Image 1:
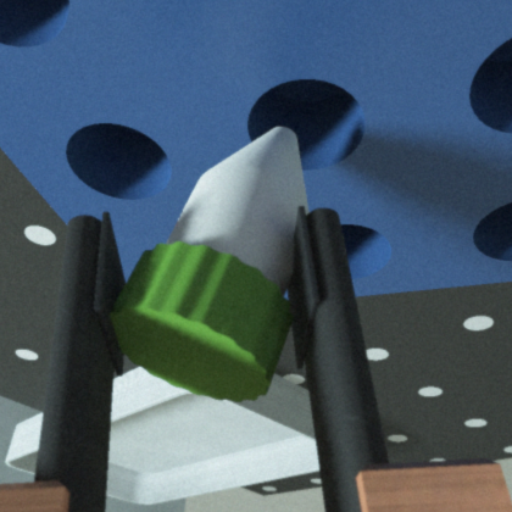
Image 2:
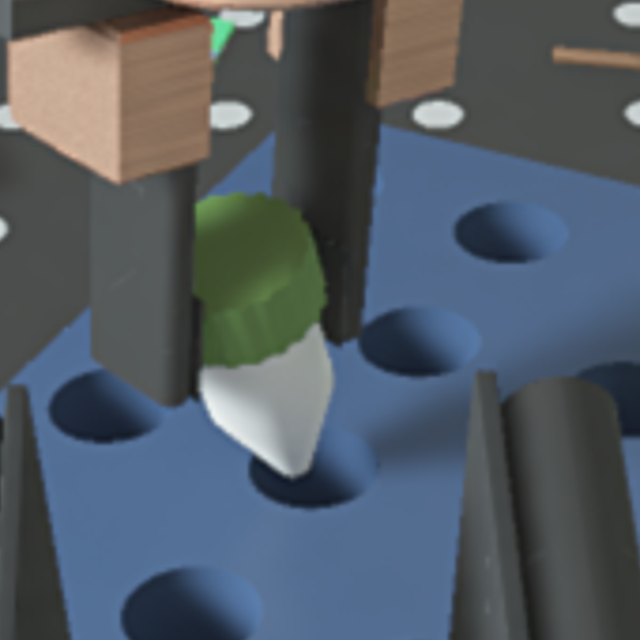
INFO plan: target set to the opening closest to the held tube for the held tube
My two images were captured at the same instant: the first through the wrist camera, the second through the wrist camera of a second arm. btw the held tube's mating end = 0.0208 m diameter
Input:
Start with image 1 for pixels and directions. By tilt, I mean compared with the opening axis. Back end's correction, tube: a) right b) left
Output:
a
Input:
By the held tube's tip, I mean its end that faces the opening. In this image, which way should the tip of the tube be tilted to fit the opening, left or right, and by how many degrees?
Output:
Left, 14.1 degrees
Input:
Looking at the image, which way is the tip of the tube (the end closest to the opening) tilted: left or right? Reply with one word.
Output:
right
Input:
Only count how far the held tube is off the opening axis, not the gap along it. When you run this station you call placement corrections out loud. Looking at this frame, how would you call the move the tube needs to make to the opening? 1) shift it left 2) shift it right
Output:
2
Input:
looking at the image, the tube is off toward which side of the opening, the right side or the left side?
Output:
the left side
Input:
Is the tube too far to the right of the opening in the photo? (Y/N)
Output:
N
